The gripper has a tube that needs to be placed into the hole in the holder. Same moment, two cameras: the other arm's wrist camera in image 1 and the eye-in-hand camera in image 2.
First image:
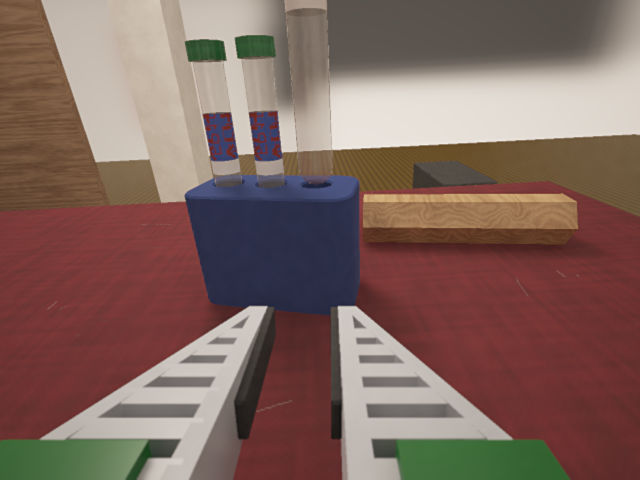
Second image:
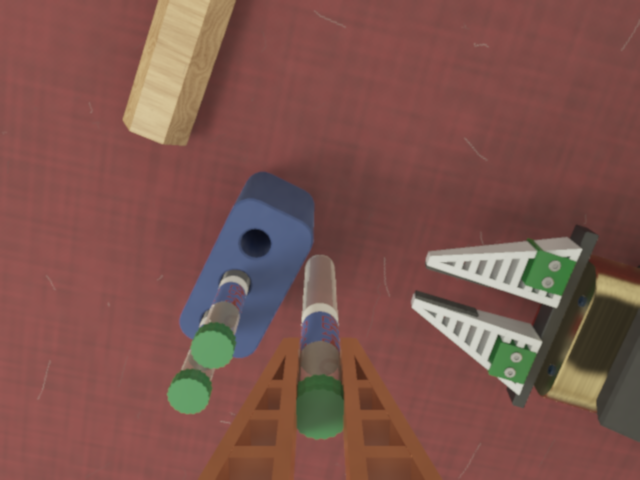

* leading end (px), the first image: [316, 183]
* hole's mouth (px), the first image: [316, 183]
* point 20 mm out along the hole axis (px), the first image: [313, 137]
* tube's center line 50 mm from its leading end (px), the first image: [306, 17]
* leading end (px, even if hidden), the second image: [320, 264]
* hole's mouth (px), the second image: [255, 244]
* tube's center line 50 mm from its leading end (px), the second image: [320, 317]
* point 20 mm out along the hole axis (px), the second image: [250, 260]
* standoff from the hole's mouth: 7.8 mm
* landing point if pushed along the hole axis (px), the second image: [320, 257]
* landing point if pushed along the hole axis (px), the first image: [317, 204]

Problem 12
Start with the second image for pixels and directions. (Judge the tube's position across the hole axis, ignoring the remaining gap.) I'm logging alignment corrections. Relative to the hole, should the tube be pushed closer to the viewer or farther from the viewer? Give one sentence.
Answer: It should be pushed closer to the viewer.

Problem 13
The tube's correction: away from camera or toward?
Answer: Toward the camera.
